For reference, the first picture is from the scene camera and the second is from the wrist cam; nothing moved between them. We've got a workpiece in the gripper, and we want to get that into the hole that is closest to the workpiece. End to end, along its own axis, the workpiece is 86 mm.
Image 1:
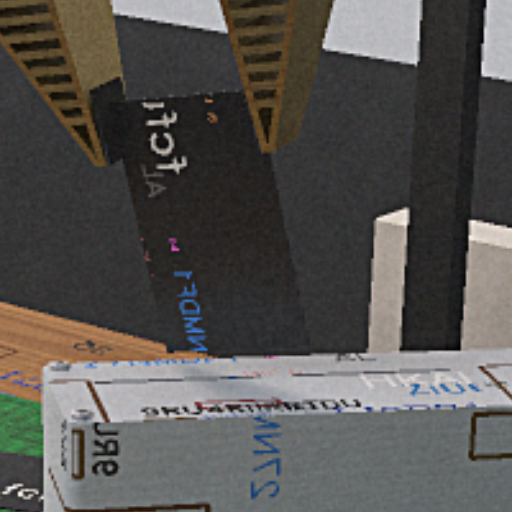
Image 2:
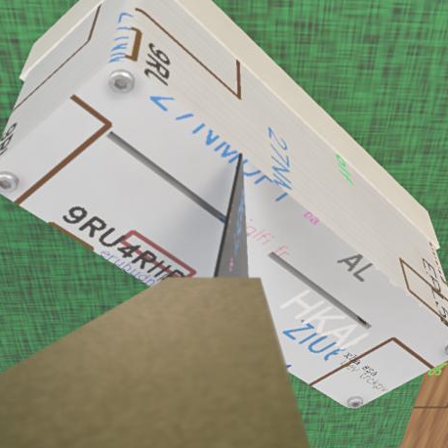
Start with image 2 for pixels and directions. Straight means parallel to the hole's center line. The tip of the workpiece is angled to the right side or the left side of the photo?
It is angled to the right side.

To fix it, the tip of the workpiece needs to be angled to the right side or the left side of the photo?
It needs to be angled to the left side.

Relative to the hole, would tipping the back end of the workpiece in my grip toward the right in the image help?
Yes

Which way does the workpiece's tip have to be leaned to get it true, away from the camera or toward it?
Toward

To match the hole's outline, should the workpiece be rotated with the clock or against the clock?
against

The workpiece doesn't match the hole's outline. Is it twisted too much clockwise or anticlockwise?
clockwise

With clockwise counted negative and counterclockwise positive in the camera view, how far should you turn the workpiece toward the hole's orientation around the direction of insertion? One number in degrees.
+40°

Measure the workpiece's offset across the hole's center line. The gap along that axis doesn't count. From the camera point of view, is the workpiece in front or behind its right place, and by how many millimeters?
Behind, 10.8 mm

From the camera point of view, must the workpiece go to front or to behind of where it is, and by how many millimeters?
To front, 10.8 mm

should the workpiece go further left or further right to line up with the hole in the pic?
further left

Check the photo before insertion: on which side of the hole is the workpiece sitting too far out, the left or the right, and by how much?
The right, 18.4 mm
